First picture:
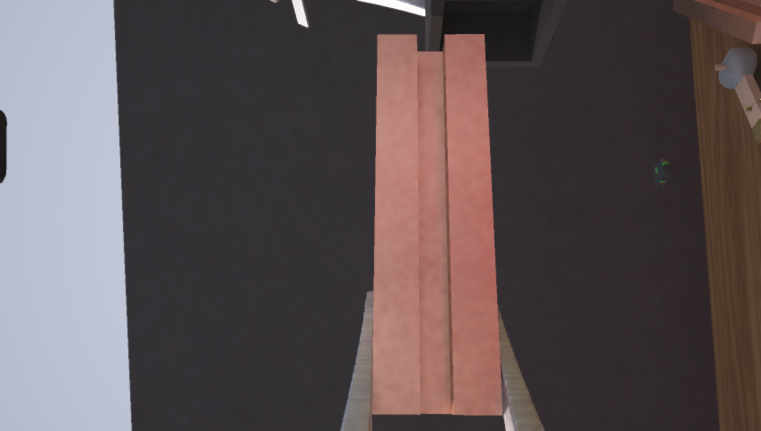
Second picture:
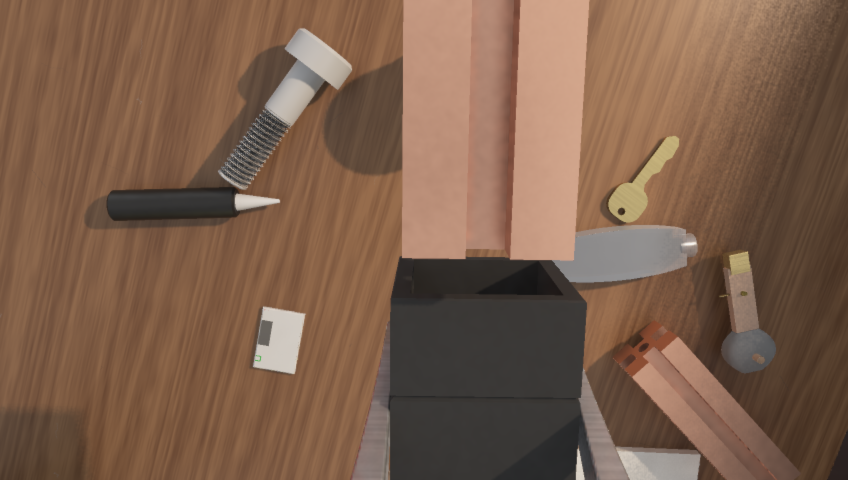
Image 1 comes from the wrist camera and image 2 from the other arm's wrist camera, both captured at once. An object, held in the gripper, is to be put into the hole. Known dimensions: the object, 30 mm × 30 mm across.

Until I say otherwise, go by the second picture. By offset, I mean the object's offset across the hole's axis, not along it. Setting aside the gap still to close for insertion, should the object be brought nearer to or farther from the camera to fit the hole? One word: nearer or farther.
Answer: farther
